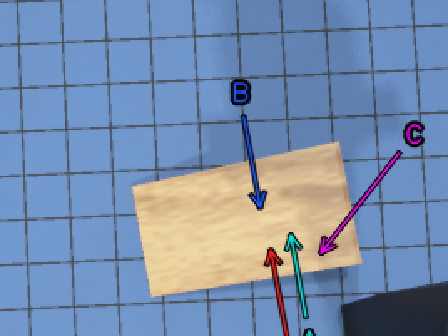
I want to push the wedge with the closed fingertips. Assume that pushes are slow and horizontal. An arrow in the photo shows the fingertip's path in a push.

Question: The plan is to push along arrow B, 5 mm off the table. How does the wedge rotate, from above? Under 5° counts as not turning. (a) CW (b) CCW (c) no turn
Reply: c
